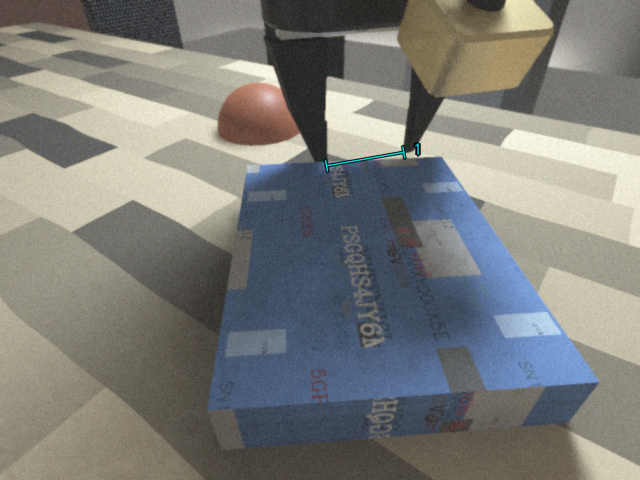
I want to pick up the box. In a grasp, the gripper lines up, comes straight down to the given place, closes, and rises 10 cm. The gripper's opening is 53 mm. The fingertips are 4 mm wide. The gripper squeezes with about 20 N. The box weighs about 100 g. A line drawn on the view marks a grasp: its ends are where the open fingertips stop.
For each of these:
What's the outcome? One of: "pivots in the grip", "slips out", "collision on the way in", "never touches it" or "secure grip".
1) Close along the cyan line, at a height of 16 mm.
never touches it
